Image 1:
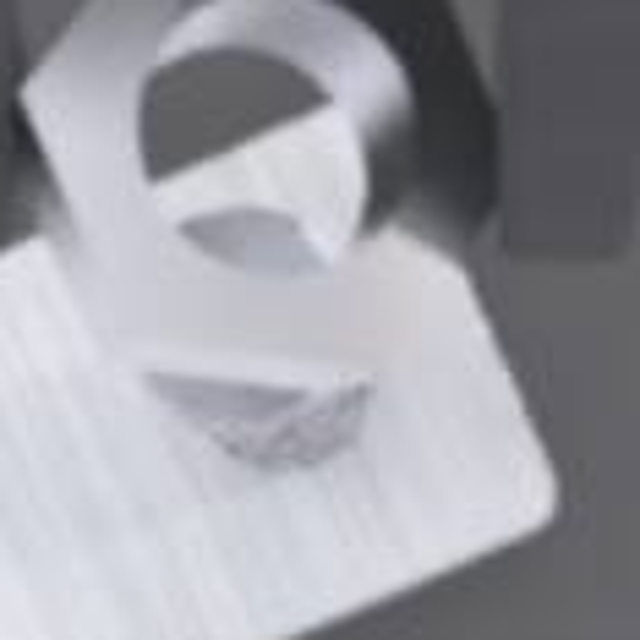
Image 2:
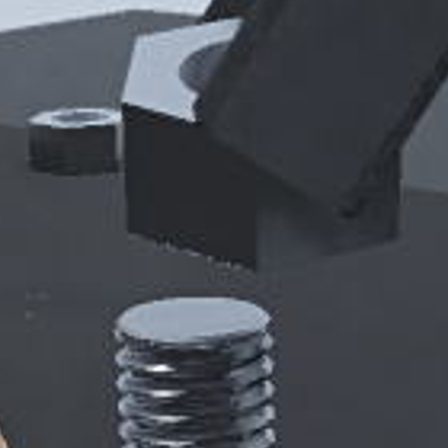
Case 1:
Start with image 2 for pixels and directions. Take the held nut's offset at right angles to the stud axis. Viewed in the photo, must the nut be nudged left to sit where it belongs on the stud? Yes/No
Yes

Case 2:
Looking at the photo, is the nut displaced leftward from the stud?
No

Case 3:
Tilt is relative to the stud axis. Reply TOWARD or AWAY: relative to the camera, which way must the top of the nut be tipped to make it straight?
AWAY

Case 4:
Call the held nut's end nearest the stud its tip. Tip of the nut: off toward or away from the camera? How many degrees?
Away, 14°

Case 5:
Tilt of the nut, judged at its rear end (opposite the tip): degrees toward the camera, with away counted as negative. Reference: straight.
14°
